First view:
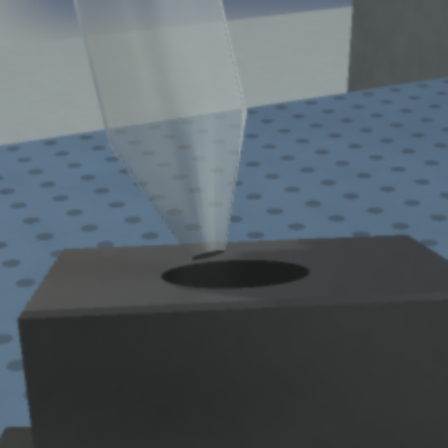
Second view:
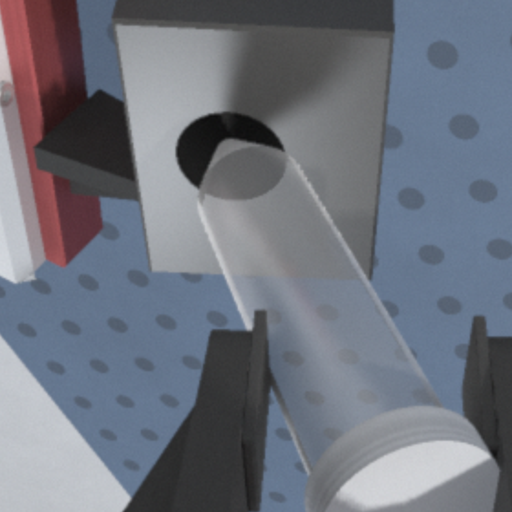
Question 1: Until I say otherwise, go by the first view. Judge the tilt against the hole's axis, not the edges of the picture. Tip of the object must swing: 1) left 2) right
1

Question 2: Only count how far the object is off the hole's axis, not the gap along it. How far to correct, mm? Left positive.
-3.1 mm

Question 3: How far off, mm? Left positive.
3.1 mm

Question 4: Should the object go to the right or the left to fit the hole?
It should go to the right.

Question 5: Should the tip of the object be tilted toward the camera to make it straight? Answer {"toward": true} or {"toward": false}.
{"toward": false}

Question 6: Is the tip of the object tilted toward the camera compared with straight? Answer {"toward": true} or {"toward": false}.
{"toward": true}
